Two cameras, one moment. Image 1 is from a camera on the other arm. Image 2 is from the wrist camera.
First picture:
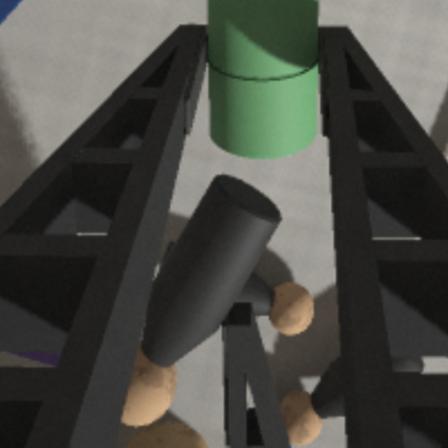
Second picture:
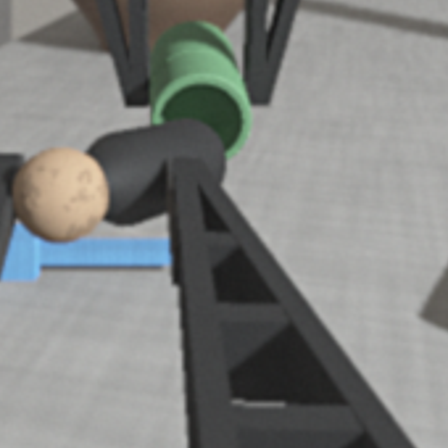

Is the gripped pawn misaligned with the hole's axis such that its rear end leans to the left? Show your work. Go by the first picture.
Leading end at (249, 195)
30 mm back along its center line: (151, 363)
If it were straight, that would be at (250, 354)
The difference has a component of 95.2 px to the left
At about 6.15 px/mm, that's 95.2 / 6.15 = 15.5 mm
Its rear end leans asin(15.5 / 30) = 31° that way, so its leading end points to the right
Final answer: Yes
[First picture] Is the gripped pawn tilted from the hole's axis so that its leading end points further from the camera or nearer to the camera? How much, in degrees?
15 degrees further
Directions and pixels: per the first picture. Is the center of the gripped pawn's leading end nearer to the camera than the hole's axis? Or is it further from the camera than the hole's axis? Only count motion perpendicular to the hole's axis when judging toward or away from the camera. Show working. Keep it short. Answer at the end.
The first picture: leading end at (249, 195), hole at (263, 132)
The second picture: leading end at (190, 160), hole at (201, 122)
Let g be the gap along the axis, d the offset away from the first picture's camera, and s the offset to the right in the first picture
s ≈ -2.2 mm
In the first picture it looks 9.7 mm out along the axis: 0.88 g - 0.48 d = 9.7
In the second picture it looks 5.4 mm out along the axis: 0.38 g + 0.91 d + 0.18 s = 5.4
Solving: g = 11.8 mm, d = 1.4 mm
Final answer: Further
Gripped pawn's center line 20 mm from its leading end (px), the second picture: (119, 179)
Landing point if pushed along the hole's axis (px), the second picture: (187, 130)
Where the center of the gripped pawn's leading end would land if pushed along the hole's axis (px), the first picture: (249, 128)
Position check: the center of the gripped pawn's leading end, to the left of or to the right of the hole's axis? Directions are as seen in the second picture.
Left
